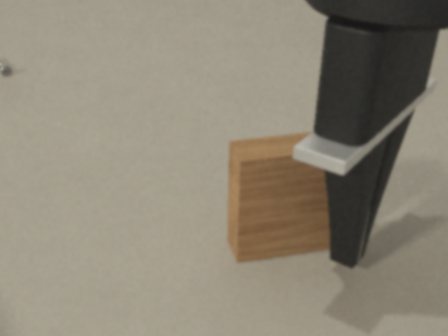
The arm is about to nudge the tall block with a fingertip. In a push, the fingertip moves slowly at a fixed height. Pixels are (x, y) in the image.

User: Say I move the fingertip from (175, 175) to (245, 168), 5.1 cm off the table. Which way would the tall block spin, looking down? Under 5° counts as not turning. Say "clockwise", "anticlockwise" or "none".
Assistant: none
